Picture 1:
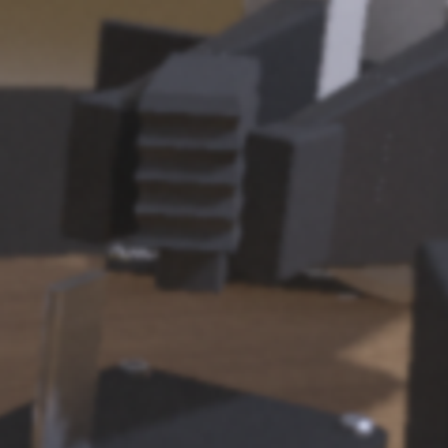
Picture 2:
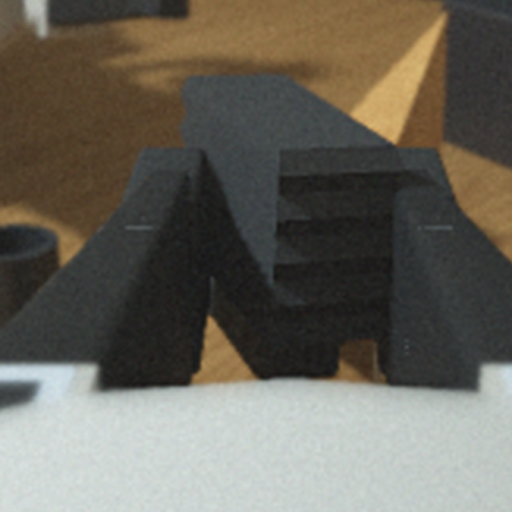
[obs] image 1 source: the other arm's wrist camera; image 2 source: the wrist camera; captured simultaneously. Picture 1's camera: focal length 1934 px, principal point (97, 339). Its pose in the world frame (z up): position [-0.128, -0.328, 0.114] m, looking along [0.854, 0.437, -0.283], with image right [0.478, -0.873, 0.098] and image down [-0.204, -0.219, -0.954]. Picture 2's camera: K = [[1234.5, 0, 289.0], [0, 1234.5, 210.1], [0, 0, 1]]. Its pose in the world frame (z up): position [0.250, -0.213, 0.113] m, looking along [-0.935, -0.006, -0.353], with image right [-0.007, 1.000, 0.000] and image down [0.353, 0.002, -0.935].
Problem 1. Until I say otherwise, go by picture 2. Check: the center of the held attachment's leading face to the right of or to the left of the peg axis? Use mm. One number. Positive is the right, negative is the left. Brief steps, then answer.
Leading end at (269, 344), peg at (389, 337)
Gap along the axis ≈ 2.9 mm
Pushed straight on, it lands at (269, 365)
Its miss has a component of 119.3 px to the left
Scale that way ≈ 8.13 px/mm
Offset = 119.3 / 8.13 = 14.7 mm
Final answer: -14.7
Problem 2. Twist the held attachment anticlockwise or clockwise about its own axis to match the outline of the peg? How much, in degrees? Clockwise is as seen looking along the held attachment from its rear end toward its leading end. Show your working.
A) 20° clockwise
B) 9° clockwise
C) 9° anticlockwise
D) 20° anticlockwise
Across its leading end, its midline runs from (231, 347) to (306, 340)
Matched to the peg, that would run from (229, 342) to (308, 346)
So it's rolled about 20° anticlockwise
Final answer: A
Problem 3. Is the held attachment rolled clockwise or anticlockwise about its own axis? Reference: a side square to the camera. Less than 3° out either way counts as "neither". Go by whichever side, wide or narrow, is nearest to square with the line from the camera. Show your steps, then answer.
Across its leading end, its midline runs from (231, 347) to (306, 340)
Square to the camera, that would run from (229, 342) to (308, 346)
So it's rolled about 20° anticlockwise
Final answer: Anticlockwise
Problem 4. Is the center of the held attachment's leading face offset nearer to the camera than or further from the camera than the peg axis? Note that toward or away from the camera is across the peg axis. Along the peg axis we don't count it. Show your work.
Picture 2: leading end at (269, 344), peg at (389, 337)
Picture 1: leading end at (195, 272), peg at (77, 280)
Let g be the gap along the axis, d the offset away from picture 2's camera, and s the offset to the right in picture 2
s ≈ -14.7 mm
In picture 2 it looks -1.3 mm out along the axis: 0.9 g + 0.45 d + 0.02 s = -1.3
In picture 1 it looks 2.7 mm out along the axis: 0.97 g - 0.22 d + 0.13 s = 2.7
Solving: g = 2.9 mm, d = -8.1 mm
Final answer: Nearer
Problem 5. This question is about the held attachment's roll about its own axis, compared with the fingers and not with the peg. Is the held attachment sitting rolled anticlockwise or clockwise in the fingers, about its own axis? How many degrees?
Anticlockwise, 20°
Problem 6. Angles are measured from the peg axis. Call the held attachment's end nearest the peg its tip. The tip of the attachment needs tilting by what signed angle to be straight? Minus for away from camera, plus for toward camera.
-3°
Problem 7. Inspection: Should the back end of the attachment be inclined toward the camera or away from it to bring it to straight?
The back end should be inclined 3° toward the camera.
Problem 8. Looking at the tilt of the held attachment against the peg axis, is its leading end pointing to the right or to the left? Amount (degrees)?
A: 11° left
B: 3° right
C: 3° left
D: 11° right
C
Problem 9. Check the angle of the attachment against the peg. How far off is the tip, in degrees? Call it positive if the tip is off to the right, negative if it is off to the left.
-3°
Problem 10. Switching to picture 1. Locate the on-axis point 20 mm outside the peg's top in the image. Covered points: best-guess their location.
(90, 145)
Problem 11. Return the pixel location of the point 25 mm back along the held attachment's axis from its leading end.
(202, 101)
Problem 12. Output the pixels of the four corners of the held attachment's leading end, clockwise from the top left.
(171, 252), (234, 256), (221, 295), (153, 290)
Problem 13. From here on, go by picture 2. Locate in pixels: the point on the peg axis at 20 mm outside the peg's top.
(393, 188)
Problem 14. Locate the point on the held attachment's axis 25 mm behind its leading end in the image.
(280, 141)
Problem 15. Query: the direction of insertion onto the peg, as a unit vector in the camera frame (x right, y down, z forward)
[0.00, 0.94, 0.35]
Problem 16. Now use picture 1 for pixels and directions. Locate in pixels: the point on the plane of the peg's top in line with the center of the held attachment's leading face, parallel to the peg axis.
(193, 291)
